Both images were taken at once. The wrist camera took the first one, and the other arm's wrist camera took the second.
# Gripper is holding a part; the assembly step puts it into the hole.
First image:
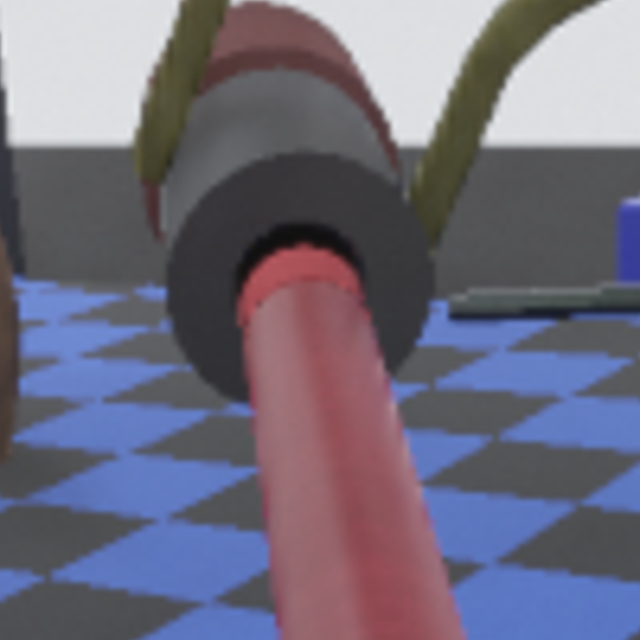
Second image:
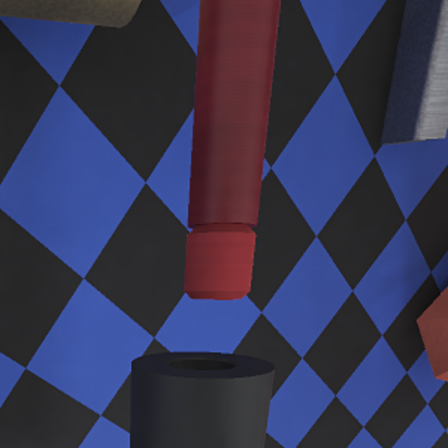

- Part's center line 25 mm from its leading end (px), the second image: (235, 61)
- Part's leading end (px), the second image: (215, 298)
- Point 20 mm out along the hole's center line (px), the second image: (213, 201)
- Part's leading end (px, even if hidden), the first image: (300, 303)
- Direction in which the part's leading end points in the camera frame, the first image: [0.01, -0.49, 0.87]
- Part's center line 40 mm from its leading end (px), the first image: (350, 544)
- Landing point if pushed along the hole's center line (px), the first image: (291, 269)
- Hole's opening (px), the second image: (201, 363)
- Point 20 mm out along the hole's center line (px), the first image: (323, 375)
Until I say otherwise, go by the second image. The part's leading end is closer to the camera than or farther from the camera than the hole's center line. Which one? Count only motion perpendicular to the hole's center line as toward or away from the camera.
Closer
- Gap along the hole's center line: 8.6 mm
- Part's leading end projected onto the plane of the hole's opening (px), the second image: (210, 364)
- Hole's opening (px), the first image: (299, 288)
